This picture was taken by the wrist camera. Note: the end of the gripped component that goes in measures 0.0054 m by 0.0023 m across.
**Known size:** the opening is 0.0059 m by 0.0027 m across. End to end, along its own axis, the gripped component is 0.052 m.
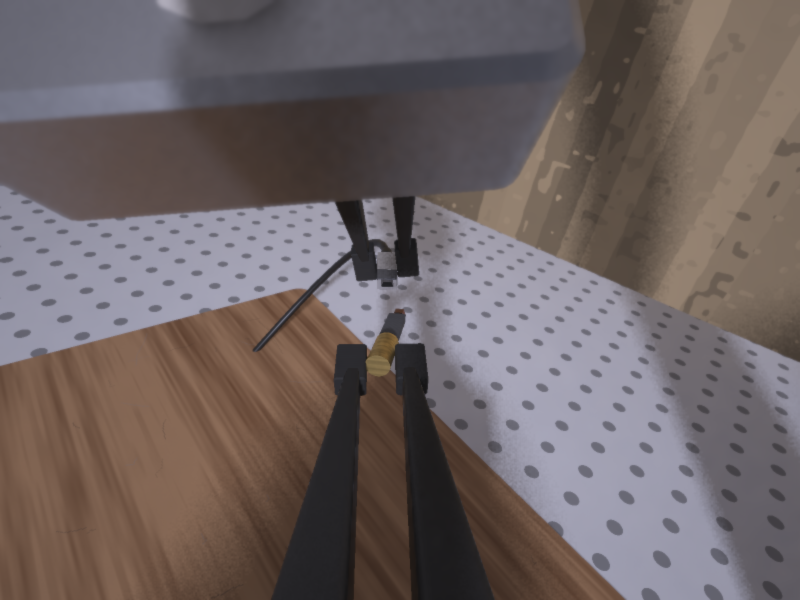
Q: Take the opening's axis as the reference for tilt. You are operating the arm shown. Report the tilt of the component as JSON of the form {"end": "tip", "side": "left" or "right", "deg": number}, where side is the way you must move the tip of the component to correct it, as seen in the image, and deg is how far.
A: {"end": "tip", "side": "left", "deg": 10}
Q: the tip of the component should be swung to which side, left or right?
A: left
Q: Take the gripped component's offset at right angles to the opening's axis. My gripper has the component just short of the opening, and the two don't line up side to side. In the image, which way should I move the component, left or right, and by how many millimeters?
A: Left, 5.2 mm
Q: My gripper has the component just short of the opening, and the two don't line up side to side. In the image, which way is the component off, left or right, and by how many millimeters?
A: Right, 5.2 mm
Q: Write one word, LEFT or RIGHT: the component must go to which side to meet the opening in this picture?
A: LEFT
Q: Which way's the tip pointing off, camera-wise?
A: Away from the camera.
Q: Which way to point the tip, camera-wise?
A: Toward the camera.
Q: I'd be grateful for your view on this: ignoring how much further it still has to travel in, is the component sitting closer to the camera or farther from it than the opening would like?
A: farther
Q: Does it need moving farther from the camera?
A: No.
